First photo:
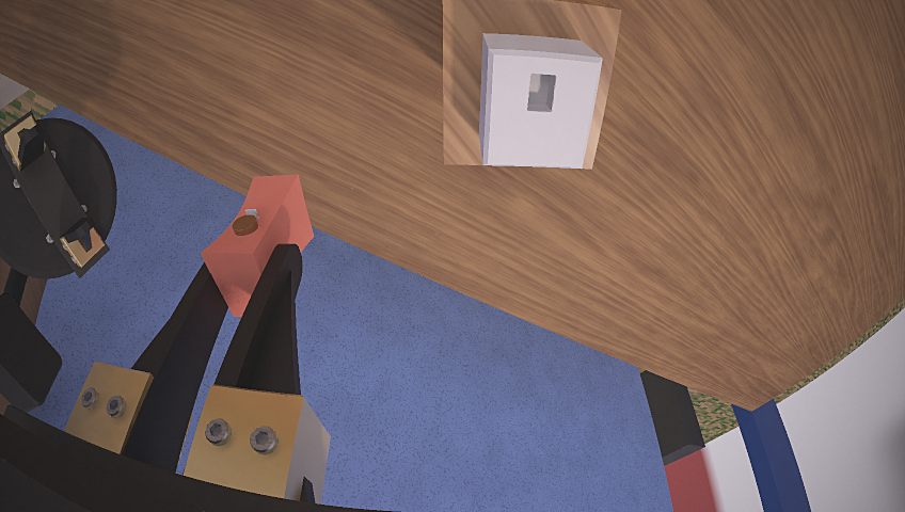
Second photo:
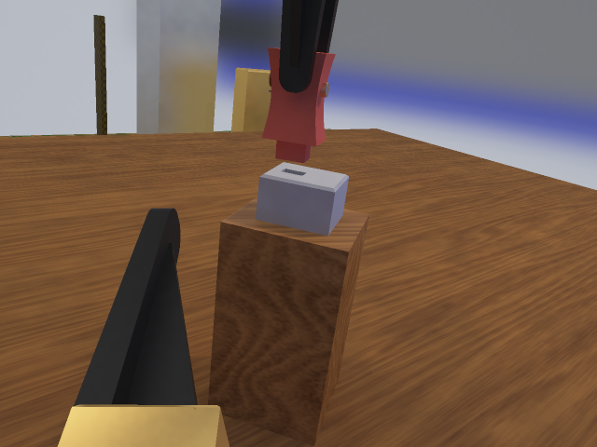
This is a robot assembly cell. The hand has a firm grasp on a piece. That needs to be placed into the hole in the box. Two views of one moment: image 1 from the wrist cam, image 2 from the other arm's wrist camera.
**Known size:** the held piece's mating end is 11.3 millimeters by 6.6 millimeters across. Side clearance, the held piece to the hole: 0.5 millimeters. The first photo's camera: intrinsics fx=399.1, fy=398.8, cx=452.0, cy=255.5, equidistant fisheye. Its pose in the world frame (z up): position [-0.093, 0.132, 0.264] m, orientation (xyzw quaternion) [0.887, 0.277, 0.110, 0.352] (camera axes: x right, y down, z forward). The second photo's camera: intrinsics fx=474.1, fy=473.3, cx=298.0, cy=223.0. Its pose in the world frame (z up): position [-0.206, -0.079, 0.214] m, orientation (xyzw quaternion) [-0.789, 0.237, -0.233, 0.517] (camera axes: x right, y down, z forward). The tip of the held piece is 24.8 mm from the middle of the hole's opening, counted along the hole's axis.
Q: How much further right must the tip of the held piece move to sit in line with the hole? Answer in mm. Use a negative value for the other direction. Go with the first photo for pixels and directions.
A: 68.2
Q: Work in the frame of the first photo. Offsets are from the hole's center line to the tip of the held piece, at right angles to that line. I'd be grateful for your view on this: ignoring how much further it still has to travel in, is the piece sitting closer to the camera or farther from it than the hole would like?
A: farther
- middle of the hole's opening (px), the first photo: [541, 93]
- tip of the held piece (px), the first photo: [292, 192]
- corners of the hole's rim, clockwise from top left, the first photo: [530, 73], [556, 75], [551, 112], [527, 110]
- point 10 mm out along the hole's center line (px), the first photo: [548, 105]
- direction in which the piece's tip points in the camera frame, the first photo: [0.01, -0.67, 0.75]
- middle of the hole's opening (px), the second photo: [293, 172]
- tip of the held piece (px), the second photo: [292, 159]
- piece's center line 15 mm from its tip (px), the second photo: [296, 118]
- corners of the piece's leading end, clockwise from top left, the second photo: [276, 158], [281, 155], [308, 159], [303, 163]
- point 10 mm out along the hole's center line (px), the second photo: [295, 153]
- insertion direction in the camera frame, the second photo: [-0.12, 0.93, 0.36]
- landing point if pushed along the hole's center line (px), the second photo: [284, 220]
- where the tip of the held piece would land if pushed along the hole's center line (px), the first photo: [315, 151]
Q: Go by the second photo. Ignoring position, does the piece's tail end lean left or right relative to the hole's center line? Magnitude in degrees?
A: 2° left
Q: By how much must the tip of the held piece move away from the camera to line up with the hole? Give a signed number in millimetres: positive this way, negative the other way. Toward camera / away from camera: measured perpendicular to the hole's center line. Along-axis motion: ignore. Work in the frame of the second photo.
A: 75.7
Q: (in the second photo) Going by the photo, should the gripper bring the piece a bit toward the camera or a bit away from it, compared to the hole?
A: A bit away from the camera, 75.7 mm.
